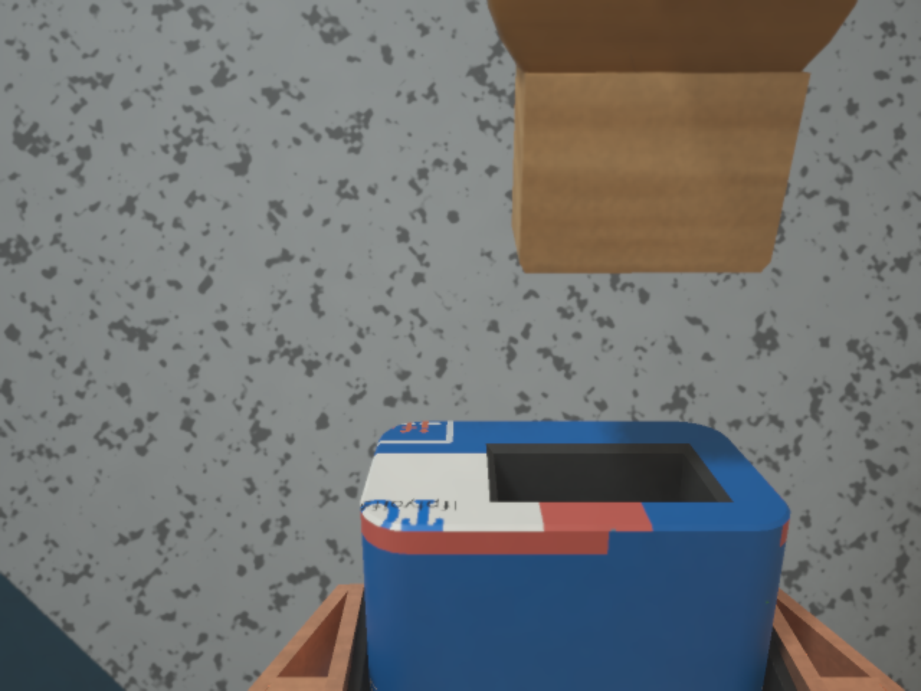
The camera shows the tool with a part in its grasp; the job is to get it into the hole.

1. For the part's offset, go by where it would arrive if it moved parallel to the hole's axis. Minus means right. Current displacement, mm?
-1.8 mm
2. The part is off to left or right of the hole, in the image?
Right
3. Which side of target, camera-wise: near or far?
Near.
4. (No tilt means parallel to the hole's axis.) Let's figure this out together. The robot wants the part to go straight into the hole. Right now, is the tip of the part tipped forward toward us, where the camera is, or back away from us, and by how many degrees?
Back away from us, 10 degrees.
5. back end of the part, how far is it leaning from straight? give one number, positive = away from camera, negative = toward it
-10°
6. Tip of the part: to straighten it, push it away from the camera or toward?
Toward
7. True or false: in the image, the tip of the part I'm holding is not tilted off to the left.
False
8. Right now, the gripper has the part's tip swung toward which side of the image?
Left
